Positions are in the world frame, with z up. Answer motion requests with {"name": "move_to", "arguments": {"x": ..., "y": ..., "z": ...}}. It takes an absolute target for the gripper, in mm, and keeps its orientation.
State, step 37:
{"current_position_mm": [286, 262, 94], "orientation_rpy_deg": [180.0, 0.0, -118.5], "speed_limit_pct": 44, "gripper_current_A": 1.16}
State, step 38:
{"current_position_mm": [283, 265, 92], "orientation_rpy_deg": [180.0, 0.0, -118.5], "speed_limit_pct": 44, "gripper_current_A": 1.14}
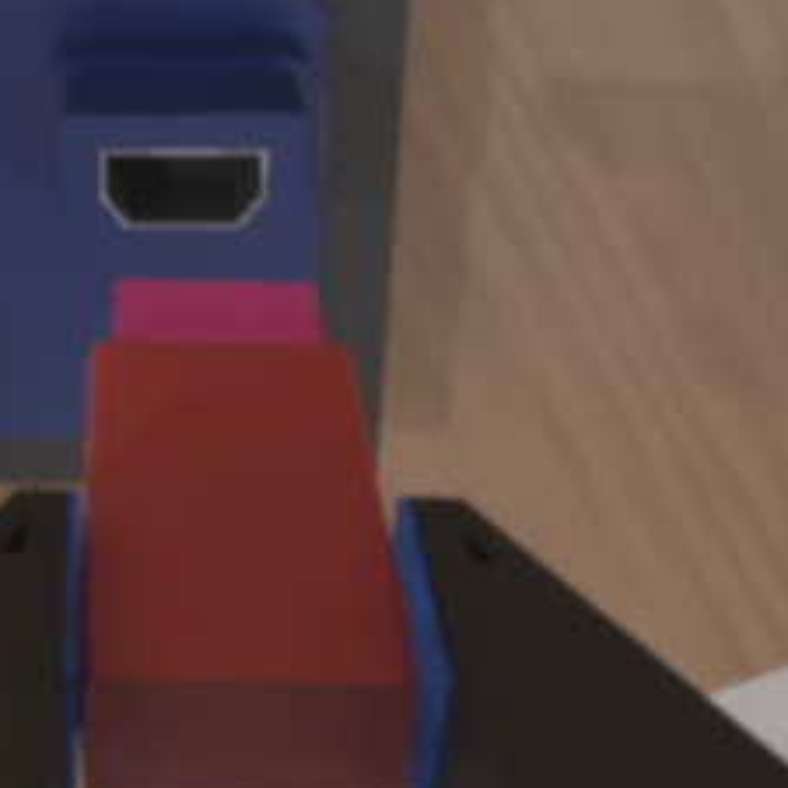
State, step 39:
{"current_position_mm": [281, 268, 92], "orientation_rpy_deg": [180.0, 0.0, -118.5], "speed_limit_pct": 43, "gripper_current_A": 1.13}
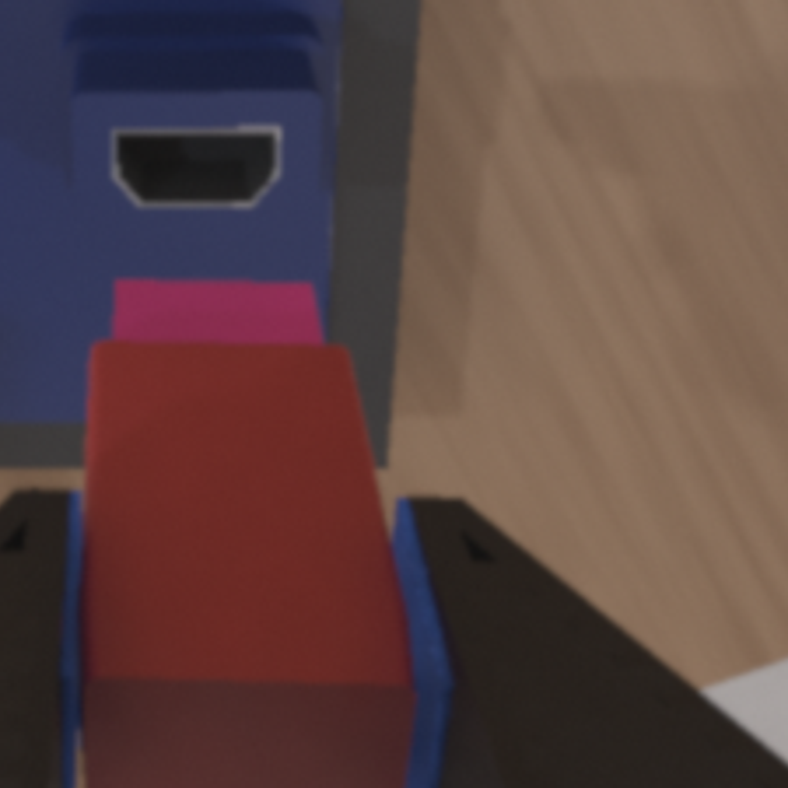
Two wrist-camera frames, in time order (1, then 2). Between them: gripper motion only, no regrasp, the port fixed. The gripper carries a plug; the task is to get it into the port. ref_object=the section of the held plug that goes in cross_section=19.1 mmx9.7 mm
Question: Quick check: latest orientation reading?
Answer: [180.0, 0.0, -118.5]

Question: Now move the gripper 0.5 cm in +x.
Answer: {"name": "move_to", "arguments": {"x": 286, "y": 268, "z": 92}}

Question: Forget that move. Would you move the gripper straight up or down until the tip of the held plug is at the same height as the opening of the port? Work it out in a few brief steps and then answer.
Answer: Now at [281, 268, 92]
Move by [0, 0, -36]
x: 281 + 0 = 281
y: 268 + 0 = 268
z: 92 - 36 = 56
So: {"name": "move_to", "arguments": {"x": 281, "y": 268, "z": 56}}
